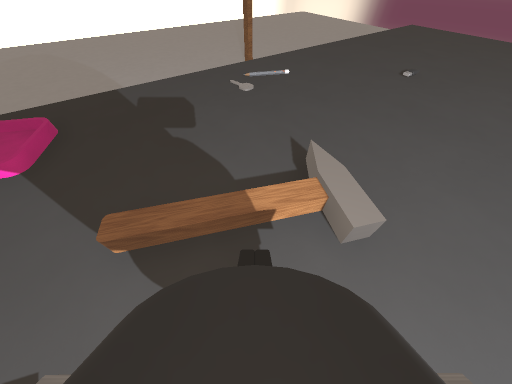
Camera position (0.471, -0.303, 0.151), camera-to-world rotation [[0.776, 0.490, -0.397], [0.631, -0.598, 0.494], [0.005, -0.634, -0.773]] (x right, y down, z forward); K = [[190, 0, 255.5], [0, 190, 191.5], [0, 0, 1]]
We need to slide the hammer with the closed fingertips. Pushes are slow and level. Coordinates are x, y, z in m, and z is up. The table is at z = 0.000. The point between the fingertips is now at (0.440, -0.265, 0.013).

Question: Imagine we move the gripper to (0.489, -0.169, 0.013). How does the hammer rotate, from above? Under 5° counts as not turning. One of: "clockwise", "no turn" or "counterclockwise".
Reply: counterclockwise

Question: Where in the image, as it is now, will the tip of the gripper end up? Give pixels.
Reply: (367, 210)

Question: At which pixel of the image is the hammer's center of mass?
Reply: (324, 193)

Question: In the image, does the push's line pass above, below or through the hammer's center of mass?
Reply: Below it
